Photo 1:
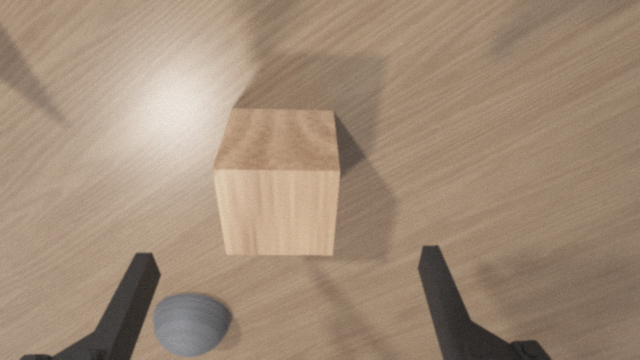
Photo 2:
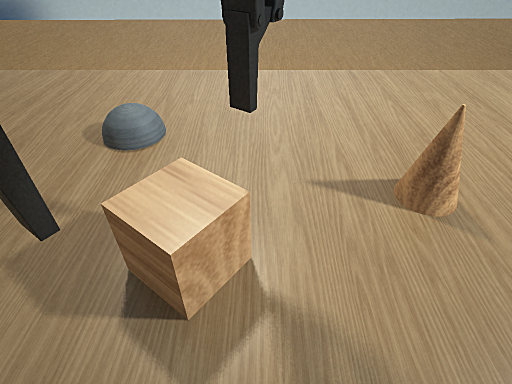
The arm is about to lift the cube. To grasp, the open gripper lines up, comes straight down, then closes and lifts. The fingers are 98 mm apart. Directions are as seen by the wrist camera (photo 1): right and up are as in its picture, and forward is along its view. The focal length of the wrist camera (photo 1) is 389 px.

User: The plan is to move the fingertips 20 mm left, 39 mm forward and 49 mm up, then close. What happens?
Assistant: It's held firmly, and lifts cleanly.

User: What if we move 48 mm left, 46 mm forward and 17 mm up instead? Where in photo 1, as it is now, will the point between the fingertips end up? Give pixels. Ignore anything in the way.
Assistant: [198, 206]

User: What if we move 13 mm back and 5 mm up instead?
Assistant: [286, 254]

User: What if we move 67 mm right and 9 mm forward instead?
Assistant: [460, 256]

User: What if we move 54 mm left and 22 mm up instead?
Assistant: [144, 200]

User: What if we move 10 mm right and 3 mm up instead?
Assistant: [316, 252]

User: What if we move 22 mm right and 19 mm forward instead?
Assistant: [345, 251]

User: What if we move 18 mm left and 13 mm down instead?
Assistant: [240, 296]
